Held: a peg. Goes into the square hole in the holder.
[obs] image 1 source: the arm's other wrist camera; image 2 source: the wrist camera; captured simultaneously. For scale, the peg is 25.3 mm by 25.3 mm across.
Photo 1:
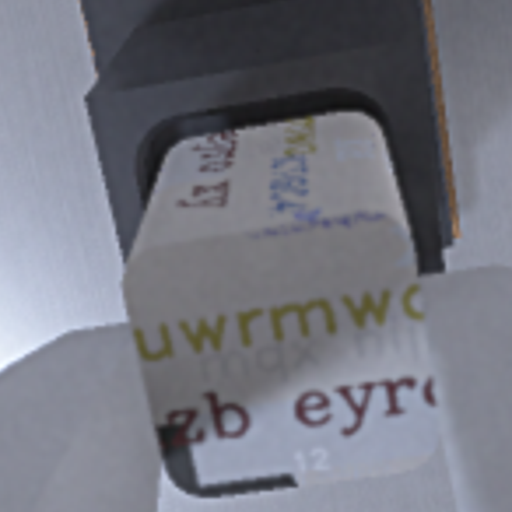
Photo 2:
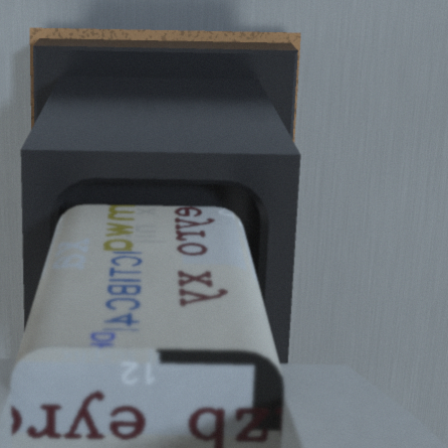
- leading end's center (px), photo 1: (285, 230)
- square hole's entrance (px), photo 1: (275, 225)
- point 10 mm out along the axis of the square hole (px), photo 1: (274, 255)
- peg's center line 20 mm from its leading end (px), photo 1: (284, 296)
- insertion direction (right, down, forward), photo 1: [0.05, -0.37, 0.93]
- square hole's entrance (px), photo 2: (158, 281)
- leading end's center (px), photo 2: (149, 293)
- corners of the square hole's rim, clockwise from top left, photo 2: (56, 184), (263, 187), (254, 373), (58, 369)
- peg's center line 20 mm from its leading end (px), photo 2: (147, 377)
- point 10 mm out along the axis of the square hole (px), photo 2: (158, 317)
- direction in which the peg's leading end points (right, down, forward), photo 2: [0.00, -0.23, 0.97]
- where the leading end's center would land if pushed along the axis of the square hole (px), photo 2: (149, 282)
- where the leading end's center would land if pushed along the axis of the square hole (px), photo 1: (285, 221)

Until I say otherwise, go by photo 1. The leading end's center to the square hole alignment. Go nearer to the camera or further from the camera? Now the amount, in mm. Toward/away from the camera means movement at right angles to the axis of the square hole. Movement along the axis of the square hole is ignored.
0.5 mm further

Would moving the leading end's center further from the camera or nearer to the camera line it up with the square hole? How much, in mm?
0.5 mm further

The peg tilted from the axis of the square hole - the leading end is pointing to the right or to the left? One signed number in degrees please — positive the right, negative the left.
0

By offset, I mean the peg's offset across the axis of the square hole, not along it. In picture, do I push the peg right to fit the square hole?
No

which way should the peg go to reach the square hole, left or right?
left

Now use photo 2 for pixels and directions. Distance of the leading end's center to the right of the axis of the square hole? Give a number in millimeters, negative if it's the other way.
-1.2
